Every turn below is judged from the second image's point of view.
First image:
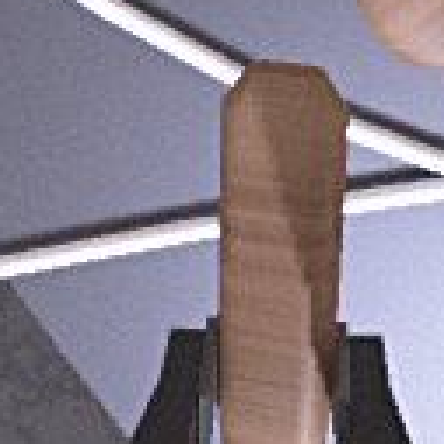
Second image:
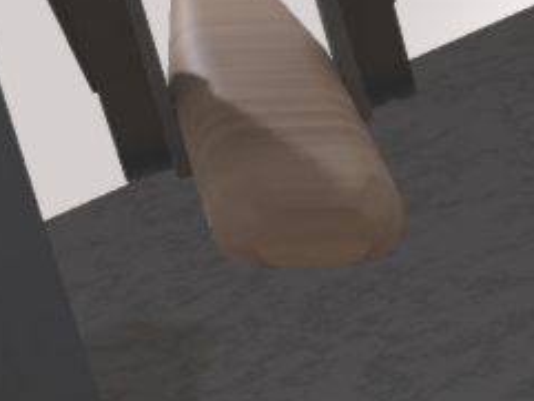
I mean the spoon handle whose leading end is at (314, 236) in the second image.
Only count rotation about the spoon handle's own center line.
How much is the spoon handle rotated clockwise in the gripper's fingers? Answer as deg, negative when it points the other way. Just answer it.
+16
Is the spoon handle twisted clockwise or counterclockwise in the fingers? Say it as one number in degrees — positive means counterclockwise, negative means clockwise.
-16
